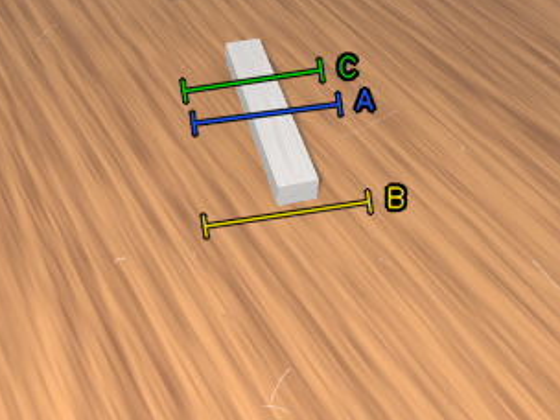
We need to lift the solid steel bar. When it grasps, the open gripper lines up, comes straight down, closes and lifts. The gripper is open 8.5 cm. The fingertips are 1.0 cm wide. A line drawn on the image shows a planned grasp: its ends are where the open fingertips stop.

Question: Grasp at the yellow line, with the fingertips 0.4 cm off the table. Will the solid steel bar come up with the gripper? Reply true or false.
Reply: false
